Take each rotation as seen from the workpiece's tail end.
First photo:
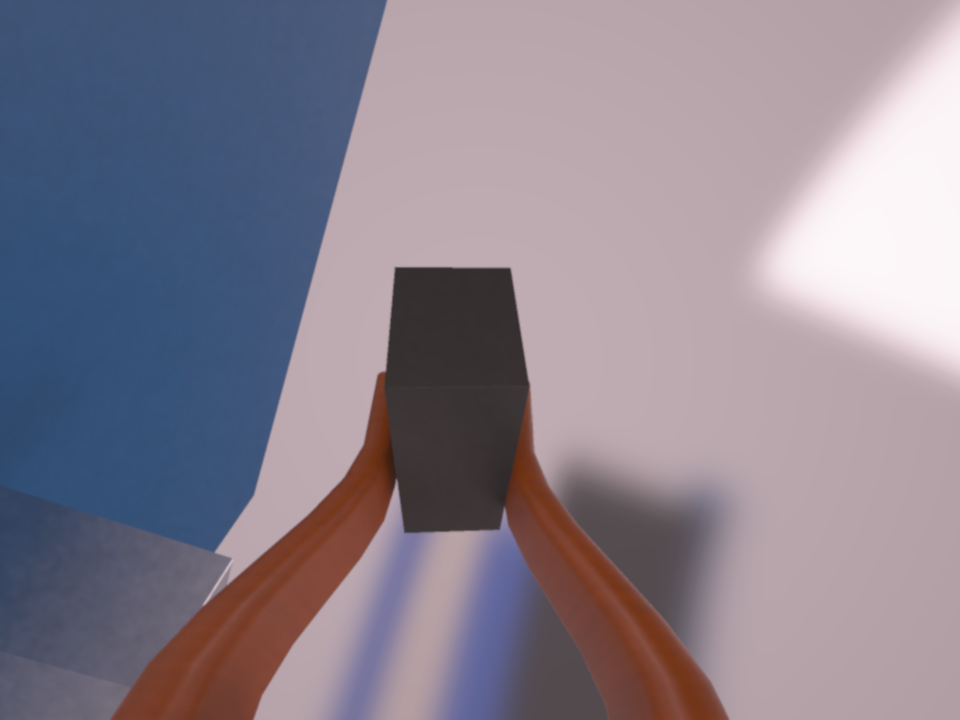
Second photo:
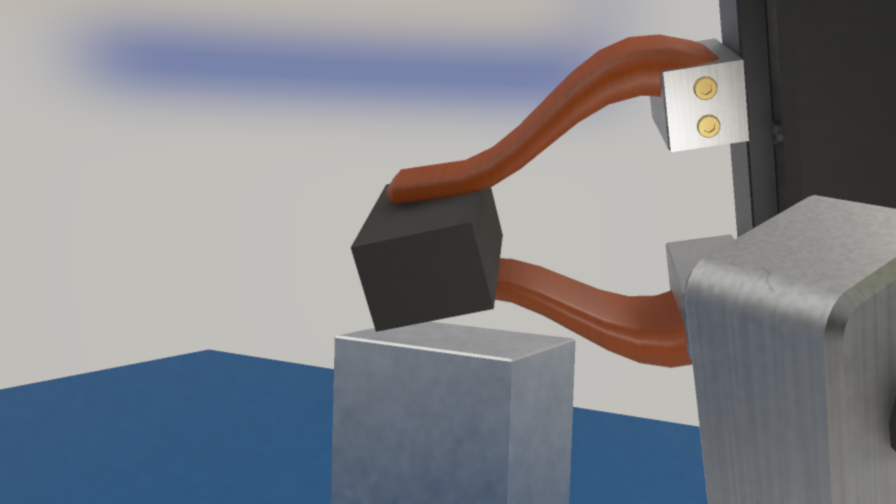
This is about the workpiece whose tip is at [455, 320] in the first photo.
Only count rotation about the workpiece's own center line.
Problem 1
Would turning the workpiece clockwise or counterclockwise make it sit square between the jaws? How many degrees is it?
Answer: counterclockwise, 4 degrees

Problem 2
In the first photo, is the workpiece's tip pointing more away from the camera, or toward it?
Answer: toward

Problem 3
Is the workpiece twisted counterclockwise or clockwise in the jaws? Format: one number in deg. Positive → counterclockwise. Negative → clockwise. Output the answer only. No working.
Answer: -4
